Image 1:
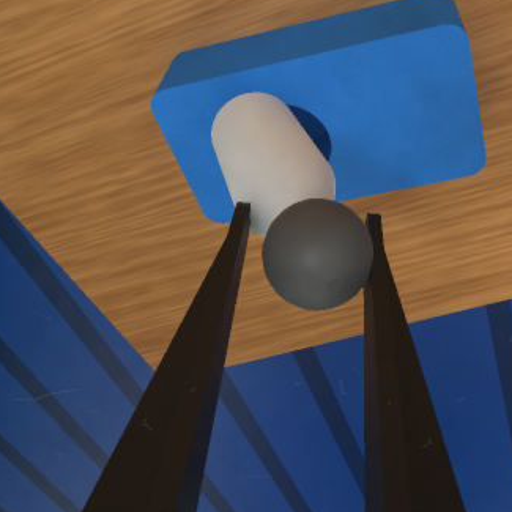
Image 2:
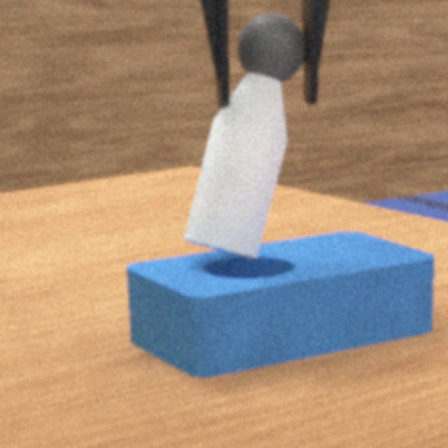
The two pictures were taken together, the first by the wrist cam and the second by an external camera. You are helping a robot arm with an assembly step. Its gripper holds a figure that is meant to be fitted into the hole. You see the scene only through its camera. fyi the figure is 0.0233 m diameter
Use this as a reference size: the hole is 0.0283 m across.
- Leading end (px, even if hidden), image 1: [253, 132]
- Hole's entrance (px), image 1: [282, 146]
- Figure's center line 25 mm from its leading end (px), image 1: [273, 170]
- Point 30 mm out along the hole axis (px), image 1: [271, 213]
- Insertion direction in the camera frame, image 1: [0.01, -0.58, 0.81]
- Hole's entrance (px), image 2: [248, 267]
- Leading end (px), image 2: [219, 250]
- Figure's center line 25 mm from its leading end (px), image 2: [240, 170]
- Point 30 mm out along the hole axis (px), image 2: [246, 168]
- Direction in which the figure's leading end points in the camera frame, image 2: [-0.25, 0.96, 0.11]
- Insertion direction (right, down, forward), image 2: [0.02, 0.93, 0.36]
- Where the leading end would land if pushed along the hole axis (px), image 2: [220, 263]
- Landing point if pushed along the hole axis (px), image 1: [255, 124]
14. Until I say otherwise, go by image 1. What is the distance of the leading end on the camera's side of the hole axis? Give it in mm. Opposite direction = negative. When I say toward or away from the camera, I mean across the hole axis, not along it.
6
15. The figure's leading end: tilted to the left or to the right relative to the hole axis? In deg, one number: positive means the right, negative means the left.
-16
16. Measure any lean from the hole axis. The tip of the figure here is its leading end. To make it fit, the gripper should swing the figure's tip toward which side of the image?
Right
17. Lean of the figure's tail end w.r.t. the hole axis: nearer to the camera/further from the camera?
Nearer
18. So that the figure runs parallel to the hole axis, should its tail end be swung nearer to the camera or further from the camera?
Further
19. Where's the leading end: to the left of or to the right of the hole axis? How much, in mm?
9 mm left
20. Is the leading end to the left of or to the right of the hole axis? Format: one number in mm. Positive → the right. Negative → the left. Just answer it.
-9
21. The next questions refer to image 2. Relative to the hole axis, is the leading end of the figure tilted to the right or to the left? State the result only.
Left
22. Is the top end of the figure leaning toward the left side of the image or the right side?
Right side
